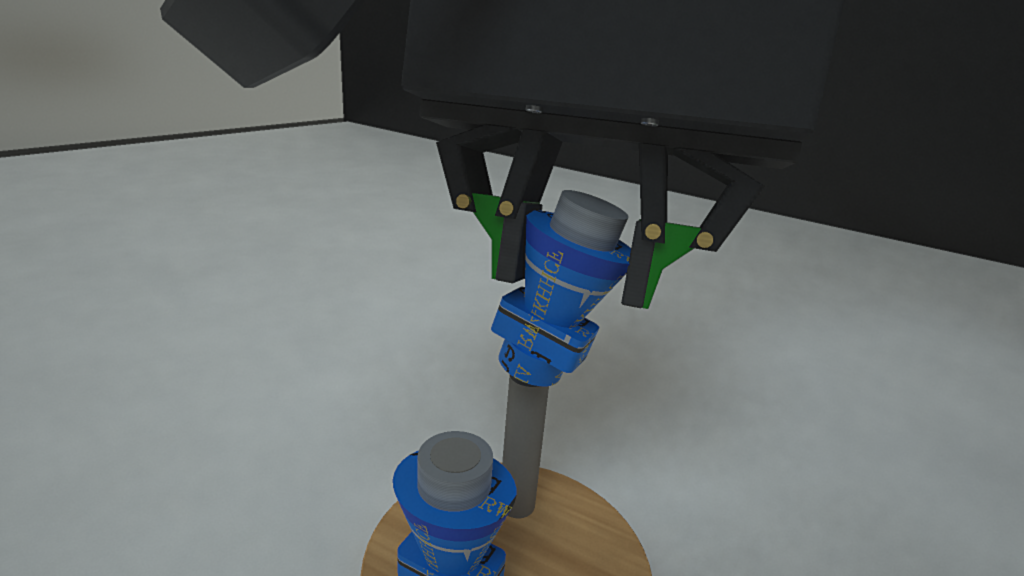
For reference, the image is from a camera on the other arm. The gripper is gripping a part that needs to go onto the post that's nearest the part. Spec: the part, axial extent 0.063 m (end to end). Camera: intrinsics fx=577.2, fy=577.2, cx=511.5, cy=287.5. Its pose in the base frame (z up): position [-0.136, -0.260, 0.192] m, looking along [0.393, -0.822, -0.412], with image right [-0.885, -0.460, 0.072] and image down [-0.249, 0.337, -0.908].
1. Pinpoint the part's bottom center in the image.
[529, 366]
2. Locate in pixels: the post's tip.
[529, 375]
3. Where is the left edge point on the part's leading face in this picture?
[498, 356]
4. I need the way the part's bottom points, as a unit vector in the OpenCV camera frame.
[-0.32, 0.87, 0.39]
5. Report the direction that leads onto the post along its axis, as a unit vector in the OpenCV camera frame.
[-0.07, 0.91, 0.41]
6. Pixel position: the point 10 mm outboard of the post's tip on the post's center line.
[532, 352]
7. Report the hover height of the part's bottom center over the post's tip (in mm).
7.1 mm
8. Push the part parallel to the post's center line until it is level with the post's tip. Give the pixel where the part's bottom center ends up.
[527, 383]
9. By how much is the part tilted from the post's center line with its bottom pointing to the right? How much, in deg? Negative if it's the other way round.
-14
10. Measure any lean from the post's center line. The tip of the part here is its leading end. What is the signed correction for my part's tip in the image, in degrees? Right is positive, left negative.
14°
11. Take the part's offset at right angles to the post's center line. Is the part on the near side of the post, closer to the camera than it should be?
Yes
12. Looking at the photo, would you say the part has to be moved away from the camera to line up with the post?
Yes
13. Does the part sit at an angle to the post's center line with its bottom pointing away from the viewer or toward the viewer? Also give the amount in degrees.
Toward, 2°
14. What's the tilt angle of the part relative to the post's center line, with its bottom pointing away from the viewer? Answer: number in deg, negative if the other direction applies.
-2
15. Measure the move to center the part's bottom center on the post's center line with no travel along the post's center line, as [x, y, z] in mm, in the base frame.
[1.6, -5.1, 0.0]
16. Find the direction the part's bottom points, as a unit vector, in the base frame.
[0.22, 0.12, -0.97]
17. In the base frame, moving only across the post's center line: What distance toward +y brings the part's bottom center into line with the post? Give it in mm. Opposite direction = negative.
-5.1
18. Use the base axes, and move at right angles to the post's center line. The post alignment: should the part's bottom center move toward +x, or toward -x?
+x
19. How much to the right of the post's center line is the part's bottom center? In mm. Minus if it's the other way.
-0.5
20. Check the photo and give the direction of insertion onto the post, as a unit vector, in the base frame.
[0.00, 0.00, -1.00]
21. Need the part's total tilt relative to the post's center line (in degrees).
14°
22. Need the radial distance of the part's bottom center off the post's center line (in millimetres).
5.3 mm
